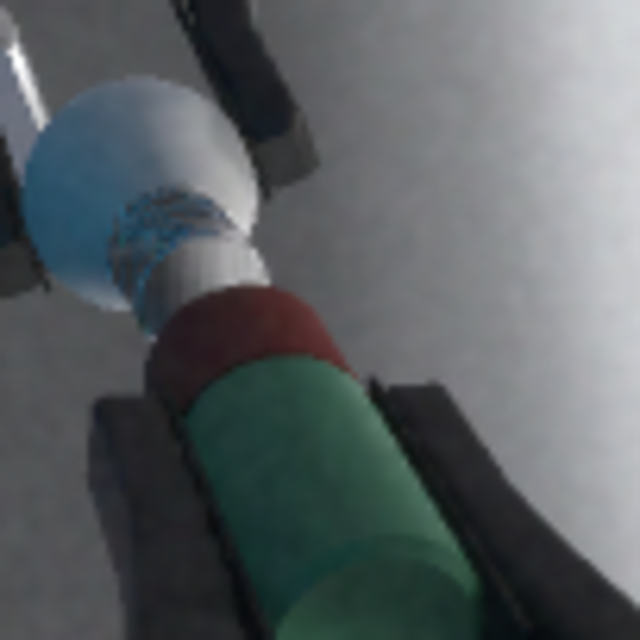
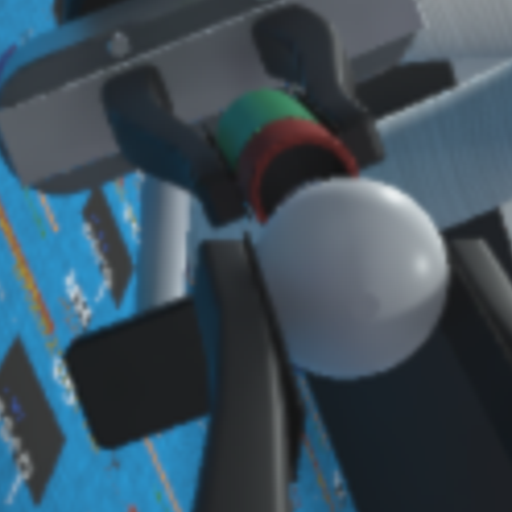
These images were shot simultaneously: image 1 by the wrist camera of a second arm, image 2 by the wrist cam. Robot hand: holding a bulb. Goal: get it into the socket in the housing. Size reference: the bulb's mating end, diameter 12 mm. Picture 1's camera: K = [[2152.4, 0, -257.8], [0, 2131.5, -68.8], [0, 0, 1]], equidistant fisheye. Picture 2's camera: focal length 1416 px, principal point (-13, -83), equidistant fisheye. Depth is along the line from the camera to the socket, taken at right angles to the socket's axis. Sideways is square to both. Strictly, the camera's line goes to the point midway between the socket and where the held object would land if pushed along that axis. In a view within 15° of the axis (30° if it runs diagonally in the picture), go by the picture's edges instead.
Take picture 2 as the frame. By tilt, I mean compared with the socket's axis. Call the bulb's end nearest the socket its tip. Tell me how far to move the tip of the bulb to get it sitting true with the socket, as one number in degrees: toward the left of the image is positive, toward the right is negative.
2.4°

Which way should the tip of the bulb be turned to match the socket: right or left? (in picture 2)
Left

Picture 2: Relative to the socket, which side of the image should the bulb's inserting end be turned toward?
Left

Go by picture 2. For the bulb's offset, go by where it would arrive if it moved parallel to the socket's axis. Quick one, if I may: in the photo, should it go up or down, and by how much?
Up, 2 mm

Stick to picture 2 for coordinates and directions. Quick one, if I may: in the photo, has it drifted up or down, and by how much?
Down, 2 mm

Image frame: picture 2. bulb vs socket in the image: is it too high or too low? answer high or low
low
